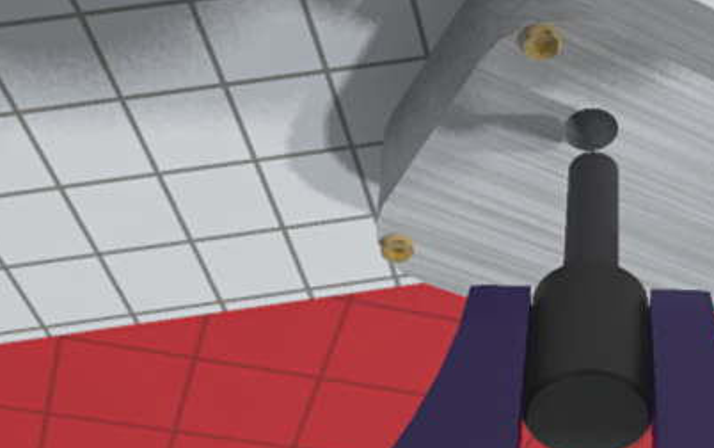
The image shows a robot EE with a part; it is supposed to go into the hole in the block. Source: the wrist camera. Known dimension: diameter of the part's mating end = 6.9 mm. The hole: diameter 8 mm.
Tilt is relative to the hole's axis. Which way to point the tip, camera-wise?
Toward the camera.

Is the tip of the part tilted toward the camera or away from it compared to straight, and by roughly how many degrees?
Away from the camera, 6°

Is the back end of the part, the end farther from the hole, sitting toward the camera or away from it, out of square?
Toward the camera

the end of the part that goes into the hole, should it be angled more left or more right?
left

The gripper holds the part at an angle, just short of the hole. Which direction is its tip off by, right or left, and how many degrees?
Right, 5 degrees

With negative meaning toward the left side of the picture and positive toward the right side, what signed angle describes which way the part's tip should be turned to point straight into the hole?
-5°
